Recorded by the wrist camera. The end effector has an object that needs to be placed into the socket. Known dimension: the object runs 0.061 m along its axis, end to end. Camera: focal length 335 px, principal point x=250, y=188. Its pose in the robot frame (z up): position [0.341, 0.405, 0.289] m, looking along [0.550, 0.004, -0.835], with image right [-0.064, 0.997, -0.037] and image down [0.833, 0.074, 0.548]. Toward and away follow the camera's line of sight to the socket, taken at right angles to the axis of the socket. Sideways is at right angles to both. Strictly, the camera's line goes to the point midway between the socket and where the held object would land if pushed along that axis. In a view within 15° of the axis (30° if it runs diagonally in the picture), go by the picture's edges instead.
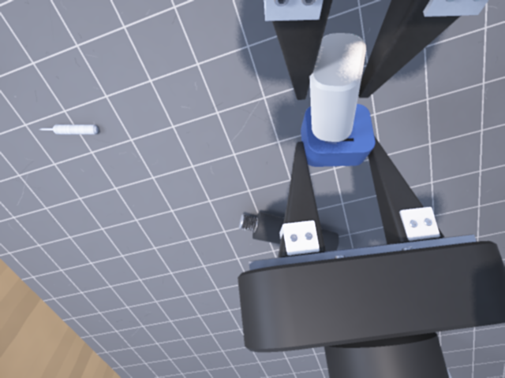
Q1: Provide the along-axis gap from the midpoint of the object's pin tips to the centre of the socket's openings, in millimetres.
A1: 2.3

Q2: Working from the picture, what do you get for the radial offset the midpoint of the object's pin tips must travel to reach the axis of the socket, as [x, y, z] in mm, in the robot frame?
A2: [-2.5, 8.6, -3.0]

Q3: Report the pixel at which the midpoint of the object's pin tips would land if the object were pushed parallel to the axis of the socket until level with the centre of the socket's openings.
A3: x=331, y=135

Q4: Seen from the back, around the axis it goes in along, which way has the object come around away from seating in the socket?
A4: Clockwise

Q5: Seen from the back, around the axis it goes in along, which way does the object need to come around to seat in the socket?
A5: Counterclockwise

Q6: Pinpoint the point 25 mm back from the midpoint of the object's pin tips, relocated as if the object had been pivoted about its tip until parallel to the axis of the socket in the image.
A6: x=343, y=108

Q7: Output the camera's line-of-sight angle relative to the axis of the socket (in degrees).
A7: 34

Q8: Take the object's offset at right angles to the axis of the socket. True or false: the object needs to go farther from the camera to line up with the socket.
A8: True

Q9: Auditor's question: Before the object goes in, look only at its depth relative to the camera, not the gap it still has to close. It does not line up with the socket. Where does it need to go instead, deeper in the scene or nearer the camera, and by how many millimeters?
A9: Deeper in the scene, 7.0 mm

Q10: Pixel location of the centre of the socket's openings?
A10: x=346, y=130

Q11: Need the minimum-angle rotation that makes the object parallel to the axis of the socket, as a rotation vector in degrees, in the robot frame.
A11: [-6, -1, -9]

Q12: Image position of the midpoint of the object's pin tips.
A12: x=332, y=133

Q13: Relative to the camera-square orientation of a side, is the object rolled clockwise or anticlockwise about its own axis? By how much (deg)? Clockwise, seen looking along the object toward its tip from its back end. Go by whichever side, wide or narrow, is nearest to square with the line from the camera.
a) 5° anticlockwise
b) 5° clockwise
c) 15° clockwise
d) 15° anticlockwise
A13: b

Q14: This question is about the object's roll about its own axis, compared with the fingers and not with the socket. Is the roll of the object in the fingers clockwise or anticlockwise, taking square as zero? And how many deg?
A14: 15° clockwise

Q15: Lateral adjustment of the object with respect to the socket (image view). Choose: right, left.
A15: Right

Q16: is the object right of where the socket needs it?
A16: no

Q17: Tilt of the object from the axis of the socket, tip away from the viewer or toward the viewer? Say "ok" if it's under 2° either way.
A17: away

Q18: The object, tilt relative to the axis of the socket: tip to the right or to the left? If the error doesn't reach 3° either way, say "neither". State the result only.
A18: right

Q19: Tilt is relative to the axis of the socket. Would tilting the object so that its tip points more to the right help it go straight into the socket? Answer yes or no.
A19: no

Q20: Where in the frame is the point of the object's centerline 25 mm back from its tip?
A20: x=334, y=108

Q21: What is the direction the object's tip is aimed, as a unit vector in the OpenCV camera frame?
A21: [0.19, 0.34, 0.92]

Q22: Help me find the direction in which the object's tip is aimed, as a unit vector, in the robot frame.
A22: [0.78, 0.22, -0.59]

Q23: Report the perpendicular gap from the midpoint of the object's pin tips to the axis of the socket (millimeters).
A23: 9.5
